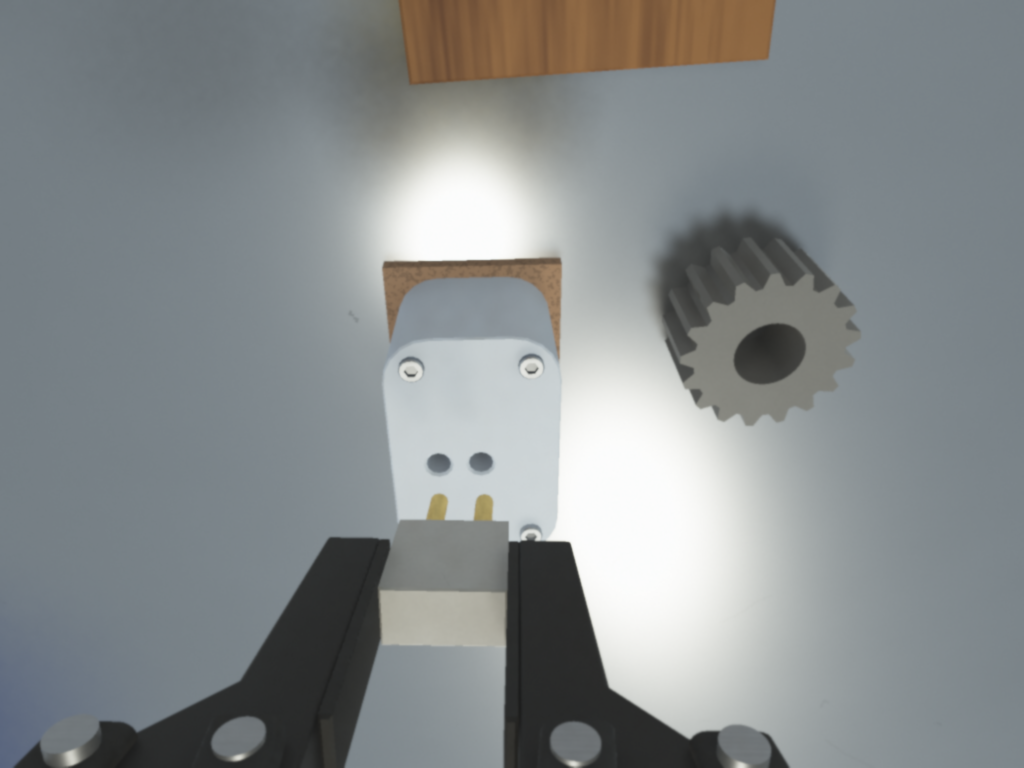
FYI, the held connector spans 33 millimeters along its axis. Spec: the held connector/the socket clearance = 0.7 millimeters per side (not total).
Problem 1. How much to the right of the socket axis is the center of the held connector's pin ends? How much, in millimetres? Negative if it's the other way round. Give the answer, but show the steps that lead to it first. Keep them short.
Tip at [461, 501], socket at [459, 464]
Gap along the axis ≈ 10.2 mm
Pushed straight in, it lands at [463, 467]
Its miss has a component of 3.8 px to the right
Scale that way ≈ 5.29 px/mm
Offset = 3.8 / 5.29 = 0.7 mm
Answer: 0.7
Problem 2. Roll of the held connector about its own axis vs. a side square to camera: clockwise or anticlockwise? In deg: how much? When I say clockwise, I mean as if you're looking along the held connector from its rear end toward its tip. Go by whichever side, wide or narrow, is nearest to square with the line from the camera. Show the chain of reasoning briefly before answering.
Across its tip, its midline runs from [430, 501] to [492, 502]
Square to the camera, that would run from [431, 497] to [492, 506]
So it's rolled about 9° anticlockwise
Answer: 9 degrees anticlockwise
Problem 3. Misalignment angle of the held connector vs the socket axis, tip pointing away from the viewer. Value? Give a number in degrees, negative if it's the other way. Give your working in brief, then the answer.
If it were straight, the held connector would be seen about 39° from end-on
It's seen about 28° from end-on
Its rear end leans 39 - 28 = 11° toward the viewer, so its tip points away from the viewer
Answer: 11
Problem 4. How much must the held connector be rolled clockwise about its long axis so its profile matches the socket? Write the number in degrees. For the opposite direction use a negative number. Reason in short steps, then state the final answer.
Across its tip, its midline runs from [430, 501] to [492, 502]
Matched to the socket, that would run from [431, 501] to [492, 501]
So it's rolled about 2° clockwise
Answer: -2
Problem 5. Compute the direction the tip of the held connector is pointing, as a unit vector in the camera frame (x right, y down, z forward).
[0.00, -0.30, 0.95]
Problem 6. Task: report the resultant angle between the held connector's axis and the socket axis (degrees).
11
